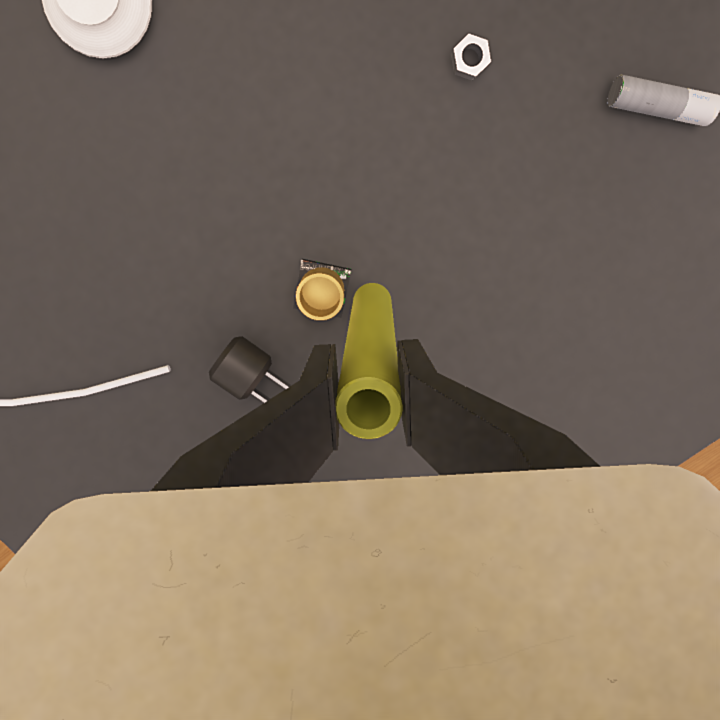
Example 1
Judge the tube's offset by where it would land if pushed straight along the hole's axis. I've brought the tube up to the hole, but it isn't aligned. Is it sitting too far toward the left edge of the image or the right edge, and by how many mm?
The right edge, 25.9 mm
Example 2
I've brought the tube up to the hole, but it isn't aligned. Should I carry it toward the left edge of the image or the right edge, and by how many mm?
The left edge, 25.9 mm
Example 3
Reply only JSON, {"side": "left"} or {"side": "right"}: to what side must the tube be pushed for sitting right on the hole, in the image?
{"side": "left"}
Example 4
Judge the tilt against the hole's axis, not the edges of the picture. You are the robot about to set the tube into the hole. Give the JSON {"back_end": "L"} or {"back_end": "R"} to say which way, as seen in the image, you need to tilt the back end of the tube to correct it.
{"back_end": "R"}
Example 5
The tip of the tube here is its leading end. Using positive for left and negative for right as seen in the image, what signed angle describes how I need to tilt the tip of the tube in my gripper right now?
2°
